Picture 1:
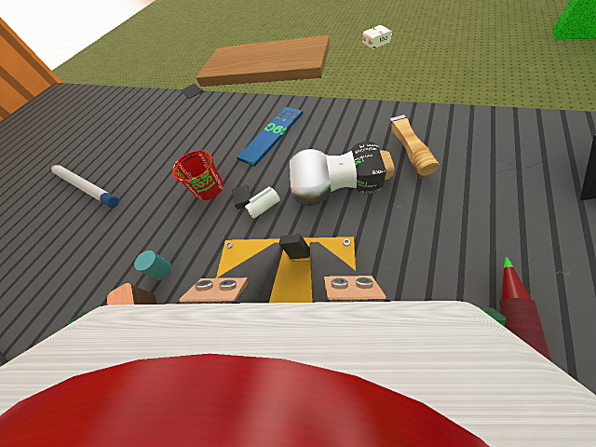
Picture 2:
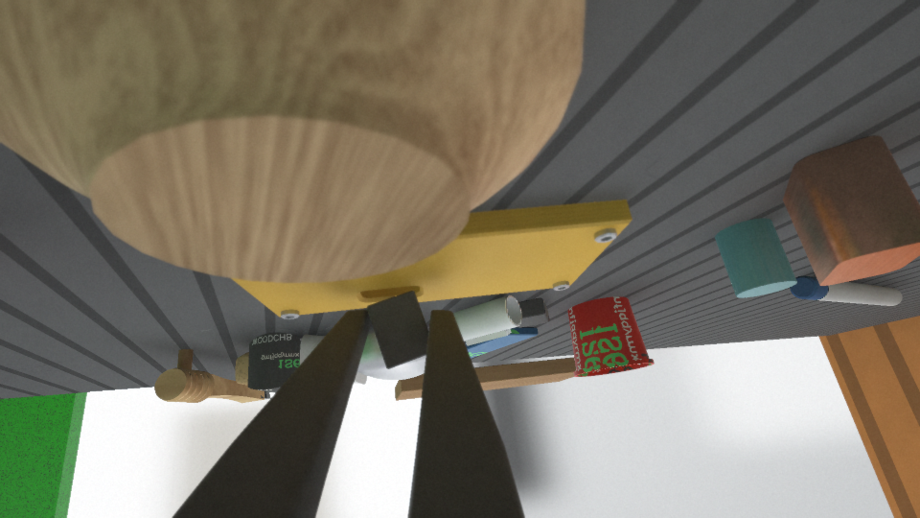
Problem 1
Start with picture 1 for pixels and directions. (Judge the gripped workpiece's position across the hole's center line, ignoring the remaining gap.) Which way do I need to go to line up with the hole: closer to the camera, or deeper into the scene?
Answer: Deeper into the scene.
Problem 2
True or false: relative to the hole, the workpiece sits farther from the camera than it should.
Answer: False
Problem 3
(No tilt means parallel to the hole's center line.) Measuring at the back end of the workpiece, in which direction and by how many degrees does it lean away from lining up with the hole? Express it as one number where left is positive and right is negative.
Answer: +10°
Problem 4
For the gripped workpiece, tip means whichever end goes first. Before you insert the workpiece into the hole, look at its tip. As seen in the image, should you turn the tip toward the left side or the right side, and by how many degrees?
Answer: The left side, 10 degrees
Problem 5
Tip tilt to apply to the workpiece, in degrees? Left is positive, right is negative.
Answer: +10°
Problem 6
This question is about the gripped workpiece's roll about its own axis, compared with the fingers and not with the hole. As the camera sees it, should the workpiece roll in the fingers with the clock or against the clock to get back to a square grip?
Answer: against the clock
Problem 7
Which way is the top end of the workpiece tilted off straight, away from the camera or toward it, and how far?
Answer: Away from the camera, 13 degrees
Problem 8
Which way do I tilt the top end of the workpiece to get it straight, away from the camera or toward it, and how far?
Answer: Toward the camera, 13 degrees
